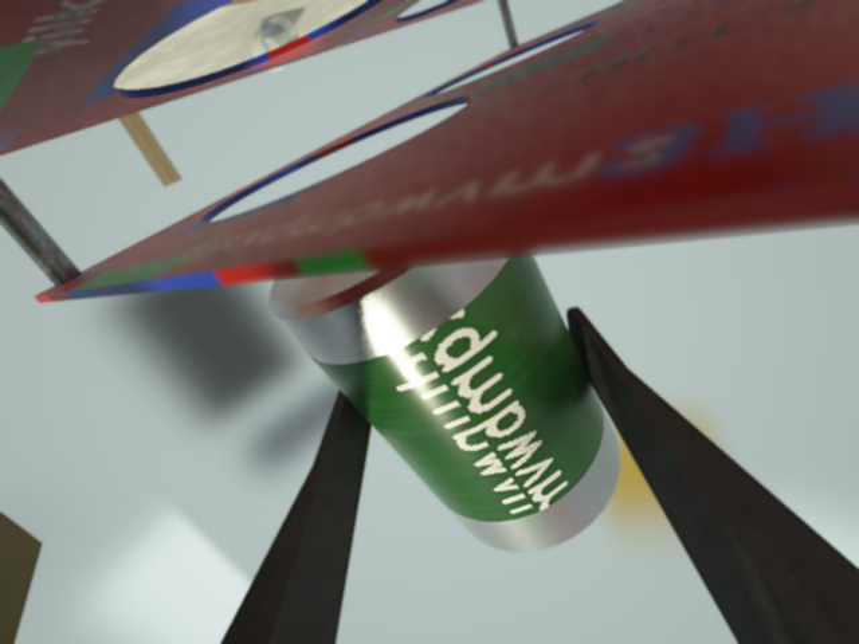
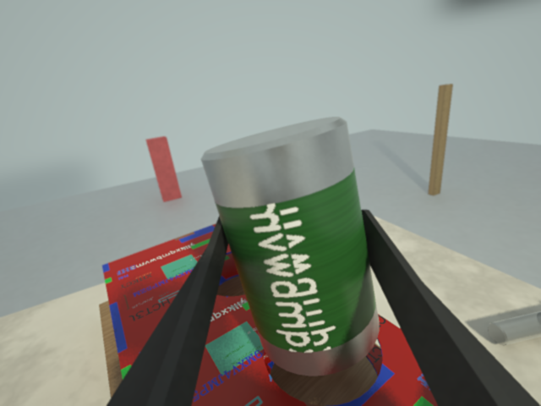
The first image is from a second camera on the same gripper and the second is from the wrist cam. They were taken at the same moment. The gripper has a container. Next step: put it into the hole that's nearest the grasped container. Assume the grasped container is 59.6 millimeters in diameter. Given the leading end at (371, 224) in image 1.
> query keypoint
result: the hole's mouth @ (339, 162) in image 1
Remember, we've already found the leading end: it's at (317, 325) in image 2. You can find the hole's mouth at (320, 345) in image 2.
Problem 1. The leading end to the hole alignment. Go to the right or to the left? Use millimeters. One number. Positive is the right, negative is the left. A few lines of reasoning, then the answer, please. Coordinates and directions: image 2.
Leading end at (317, 325), hole at (320, 345)
Gap along the axis ≈ 14.8 mm
Pushed straight in, it lands at (319, 346)
Its miss has a component of 1.1 px to the left
Scale that way ≈ 1.9 px/mm
Offset = 1.1 / 1.9 = 0.6 mm
Answer: 0.6

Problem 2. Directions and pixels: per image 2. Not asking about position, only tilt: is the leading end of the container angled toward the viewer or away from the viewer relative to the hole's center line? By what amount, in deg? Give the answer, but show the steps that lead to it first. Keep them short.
If it were straight, the container would be seen about 44° from end-on
It's seen about 48° from end-on
Its back end leans 48 - 44 = 4° away from the viewer, so its leading end points toward the viewer
Answer: Toward, 4°

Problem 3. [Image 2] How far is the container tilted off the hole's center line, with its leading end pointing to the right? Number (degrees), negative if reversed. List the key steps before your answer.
Leading end at (317, 325)
50 mm back along its center line: (296, 239)
If it were straight, that would be at (311, 240)
The difference has a component of 15.2 px to the left
At about 2.23 px/mm, that's 15.2 / 2.23 = 6.8 mm
Its back end leans asin(6.8 / 50) = 8° that way, so its leading end points to the right
Answer: 8

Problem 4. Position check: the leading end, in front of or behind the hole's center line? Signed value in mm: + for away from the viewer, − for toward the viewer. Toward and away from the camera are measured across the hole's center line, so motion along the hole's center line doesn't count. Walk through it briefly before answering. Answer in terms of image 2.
Image 2: leading end at (317, 325), hole at (320, 345)
Image 1: leading end at (371, 224), hole at (339, 162)
Let g be the gap along the axis, d the offset away from image 2's camera, and s the offset to the right in image 2
s ≈ -0.6 mm
In image 2 it looks 8.9 mm out along the axis: 0.65 g + 0.76 d = 8.9
In image 1 it looks 14.8 mm out along the axis: 1.0 g - 0.09 d - 0.01 s = 14.8
Solving: g = 14.7 mm, d = -0.9 mm
Answer: -0.9
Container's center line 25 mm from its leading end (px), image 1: (424, 305)
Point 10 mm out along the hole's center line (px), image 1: (359, 205)
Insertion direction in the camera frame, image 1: [-0.37, -0.81, -0.46]
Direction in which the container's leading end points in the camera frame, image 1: [-0.48, -0.72, -0.50]
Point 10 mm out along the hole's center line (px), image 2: (319, 331)
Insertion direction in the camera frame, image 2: [0.12, 0.92, 0.38]
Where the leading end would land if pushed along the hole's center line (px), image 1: (341, 161)
